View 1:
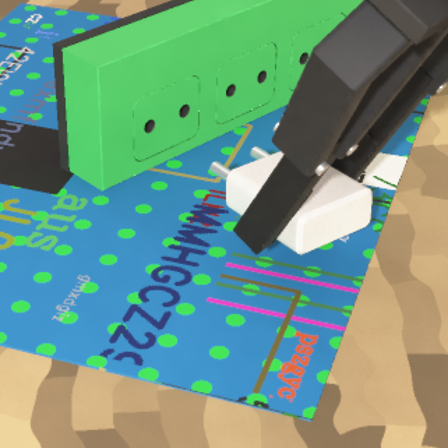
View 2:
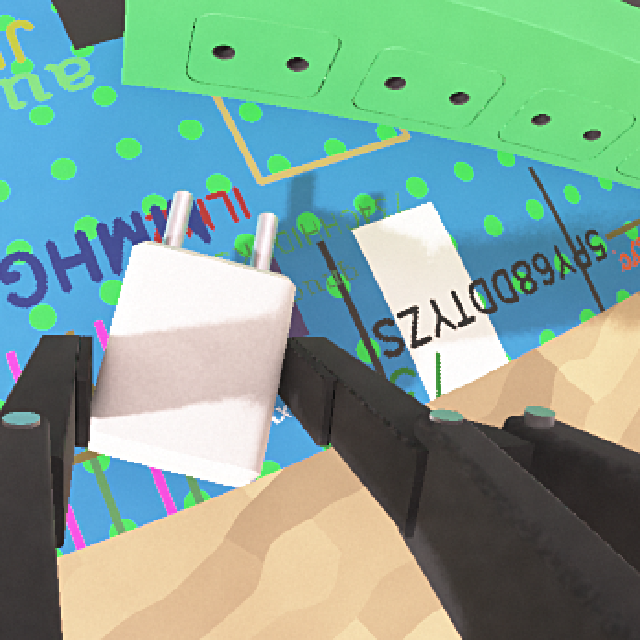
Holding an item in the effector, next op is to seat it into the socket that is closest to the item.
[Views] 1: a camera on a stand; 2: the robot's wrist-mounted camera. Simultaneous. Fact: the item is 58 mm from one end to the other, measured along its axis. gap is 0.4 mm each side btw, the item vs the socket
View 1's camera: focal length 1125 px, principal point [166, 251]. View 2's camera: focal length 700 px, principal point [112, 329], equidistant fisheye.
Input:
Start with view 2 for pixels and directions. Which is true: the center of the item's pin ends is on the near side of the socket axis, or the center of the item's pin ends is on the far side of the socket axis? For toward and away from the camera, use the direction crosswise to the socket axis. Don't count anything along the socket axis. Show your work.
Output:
View 2: tip at [227, 205], socket at [260, 58]
View 1: tip at [234, 158], socket at [167, 118]
Let g be the gap along the axis, d the offset away from view 2's camera, and s the offset to the right in view 2
s ≈ -6.4 mm
In view 2 it looks 32.1 mm out along the axis: 0.78 g + 0.63 d + 0.01 s = 32.1
In view 1 it looks 1.6 mm across the axis (down is positive): 0.66 d - 0.75 s = 1.6
Solving: g = 45.2 mm, d = -4.8 mm
Answer: Near side
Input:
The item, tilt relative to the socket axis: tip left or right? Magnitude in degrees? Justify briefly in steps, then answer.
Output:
Tip at [227, 205]
50 mm back along its center line: [176, 428]
If it were straight, that would be at [207, 435]
The difference has a component of 30.9 px left
At about 5.13 px/mm, that's 30.9 / 5.13 = 6.0 mm
Its back end leans asin(6.0 / 50) = 7° that way, so its tip points right
Answer: 7° right
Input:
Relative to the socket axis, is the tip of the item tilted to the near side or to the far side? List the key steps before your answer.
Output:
If it were straight, the item would be seen about 63° from end-on
It's seen about 60° from end-on
Its back end leans 63 - 60 = 3° to the near side, so its tip points to the far side
Answer: Far side
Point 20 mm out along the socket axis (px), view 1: [201, 136]
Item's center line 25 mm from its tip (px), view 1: [276, 185]
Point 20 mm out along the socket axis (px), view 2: [259, 122]
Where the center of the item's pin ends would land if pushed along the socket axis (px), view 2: [235, 44]
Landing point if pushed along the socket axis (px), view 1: [154, 116]
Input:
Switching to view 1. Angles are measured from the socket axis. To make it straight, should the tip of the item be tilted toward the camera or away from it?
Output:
The tip should be tilted 7° toward the camera.
